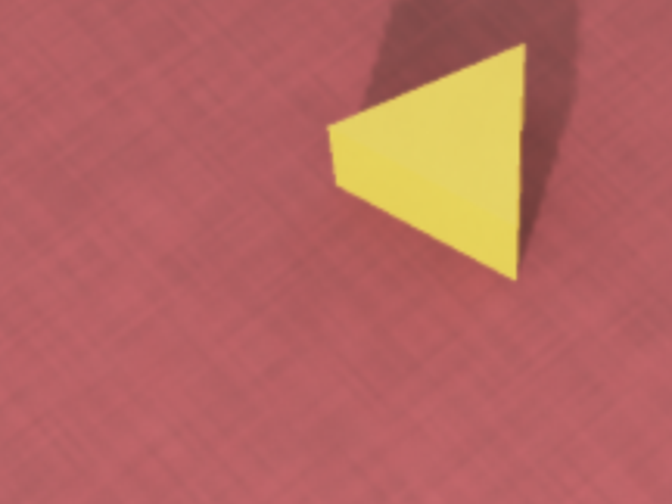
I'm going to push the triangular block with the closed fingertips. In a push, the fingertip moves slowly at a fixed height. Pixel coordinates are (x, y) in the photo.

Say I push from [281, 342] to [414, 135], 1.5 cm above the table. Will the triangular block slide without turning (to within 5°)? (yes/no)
no

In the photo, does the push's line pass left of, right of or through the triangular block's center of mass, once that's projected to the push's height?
Left of it

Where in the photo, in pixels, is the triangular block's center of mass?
[457, 160]

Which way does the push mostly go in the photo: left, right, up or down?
up
